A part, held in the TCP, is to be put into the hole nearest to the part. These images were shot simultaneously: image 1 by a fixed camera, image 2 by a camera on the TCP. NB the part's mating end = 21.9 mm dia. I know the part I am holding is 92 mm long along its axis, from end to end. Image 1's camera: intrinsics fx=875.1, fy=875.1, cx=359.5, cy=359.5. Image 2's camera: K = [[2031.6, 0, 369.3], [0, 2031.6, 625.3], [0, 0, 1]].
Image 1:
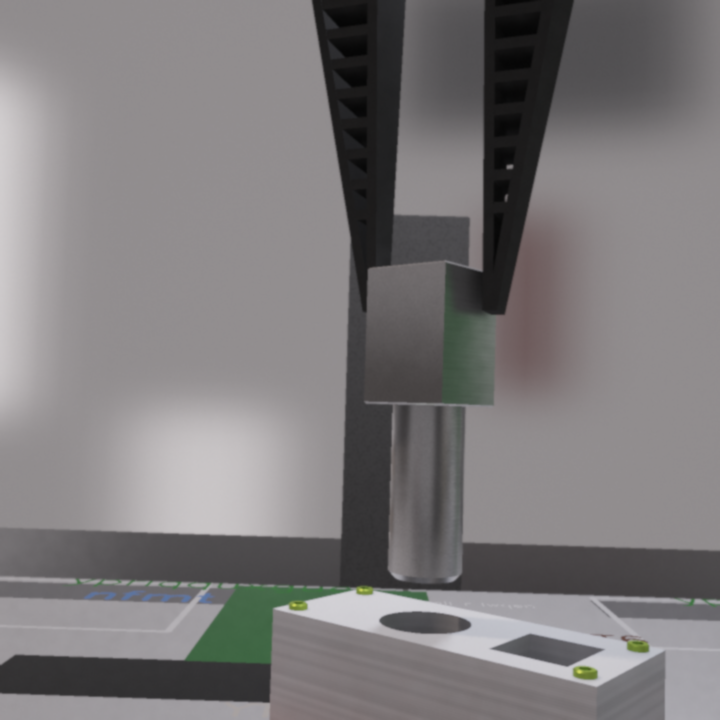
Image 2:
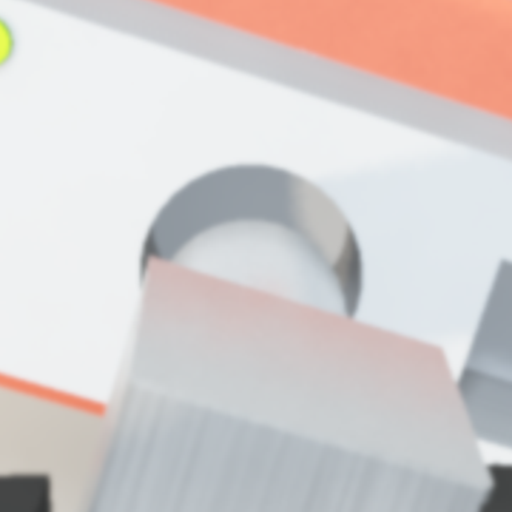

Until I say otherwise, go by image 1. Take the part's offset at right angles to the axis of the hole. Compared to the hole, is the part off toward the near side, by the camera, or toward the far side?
Toward the near side, 0.8 mm.
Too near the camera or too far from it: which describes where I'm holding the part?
Too near the camera.
